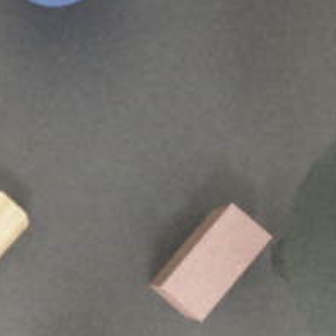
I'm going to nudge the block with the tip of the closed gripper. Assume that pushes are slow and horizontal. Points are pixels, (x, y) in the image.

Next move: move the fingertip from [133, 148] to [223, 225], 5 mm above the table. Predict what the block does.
It slides, and turns clockwise by about 35° (seen from above).
